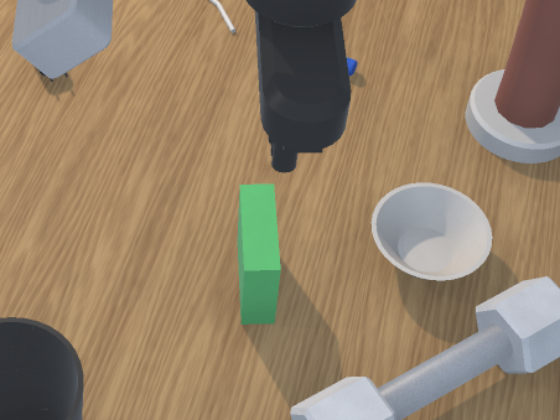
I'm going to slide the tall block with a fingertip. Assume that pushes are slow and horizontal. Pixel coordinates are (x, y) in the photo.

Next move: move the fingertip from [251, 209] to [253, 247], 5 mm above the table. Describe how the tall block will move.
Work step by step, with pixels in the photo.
In the photo, it goes mostly down.
The center of mass is at [257, 254]. Projected to the push's height, it's at [255, 277].
The push's line passes through the center of mass.
Pushing down, through the center of mass, slides it with almost no turn.
Answer: It slides along with almost no turn.
